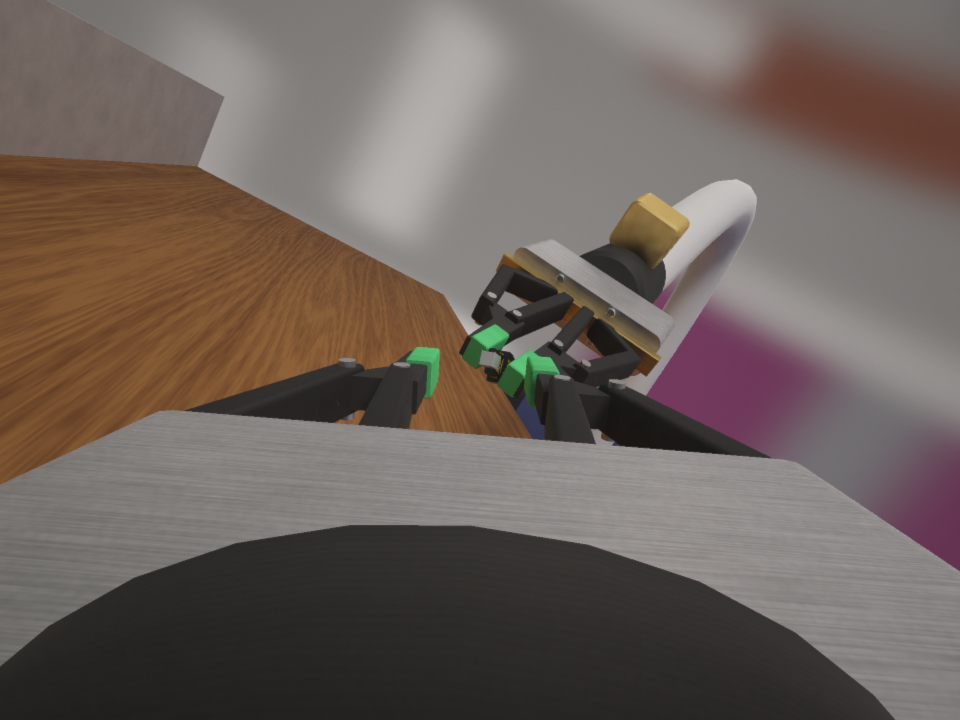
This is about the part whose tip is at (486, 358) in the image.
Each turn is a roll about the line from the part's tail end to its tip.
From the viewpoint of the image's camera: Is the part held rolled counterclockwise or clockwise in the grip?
counterclockwise
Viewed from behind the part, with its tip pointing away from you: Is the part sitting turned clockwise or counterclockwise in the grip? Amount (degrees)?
clockwise, 26.9 deg
